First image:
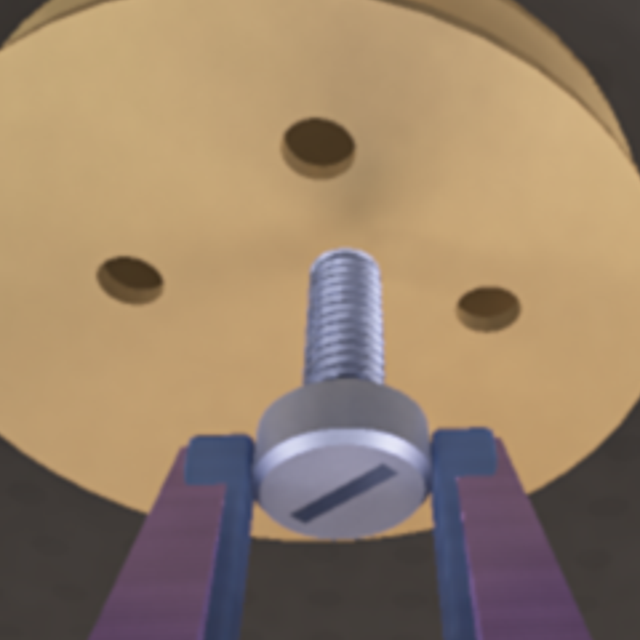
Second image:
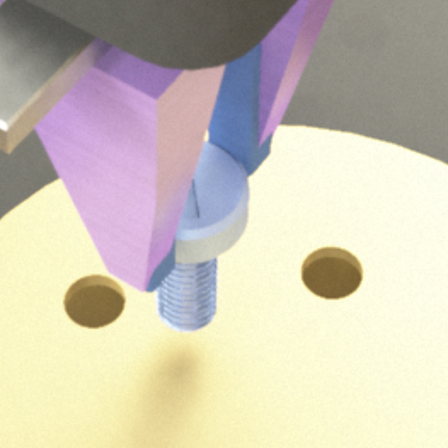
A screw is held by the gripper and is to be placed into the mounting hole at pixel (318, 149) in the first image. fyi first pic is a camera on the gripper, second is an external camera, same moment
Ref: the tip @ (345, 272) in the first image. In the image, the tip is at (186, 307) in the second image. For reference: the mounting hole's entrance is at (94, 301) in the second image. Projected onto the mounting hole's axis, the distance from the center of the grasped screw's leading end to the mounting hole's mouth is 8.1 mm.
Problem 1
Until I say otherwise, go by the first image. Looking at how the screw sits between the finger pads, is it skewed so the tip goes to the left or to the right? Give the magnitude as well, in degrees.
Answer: 0°

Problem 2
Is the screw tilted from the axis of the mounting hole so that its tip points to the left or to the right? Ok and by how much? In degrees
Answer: Left, 4°

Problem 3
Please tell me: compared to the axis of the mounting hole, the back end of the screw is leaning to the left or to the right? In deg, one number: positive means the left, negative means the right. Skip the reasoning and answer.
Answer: -4

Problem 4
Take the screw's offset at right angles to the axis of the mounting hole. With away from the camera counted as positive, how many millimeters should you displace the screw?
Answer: -18 mm
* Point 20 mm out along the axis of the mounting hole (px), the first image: (302, 231)
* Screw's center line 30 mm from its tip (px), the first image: (343, 434)
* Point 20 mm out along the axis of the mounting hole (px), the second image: (86, 245)
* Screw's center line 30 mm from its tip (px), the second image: (186, 211)
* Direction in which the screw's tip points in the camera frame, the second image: [0.05, 0.71, 0.70]
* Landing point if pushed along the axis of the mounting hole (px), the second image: (188, 330)
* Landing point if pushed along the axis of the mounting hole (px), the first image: (348, 239)

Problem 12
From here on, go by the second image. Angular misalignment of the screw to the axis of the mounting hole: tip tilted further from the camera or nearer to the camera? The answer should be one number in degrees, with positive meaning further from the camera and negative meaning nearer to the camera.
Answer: -3

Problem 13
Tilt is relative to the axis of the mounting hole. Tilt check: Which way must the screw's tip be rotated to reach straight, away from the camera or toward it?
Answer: The tip must be rotated 3° away from the camera.
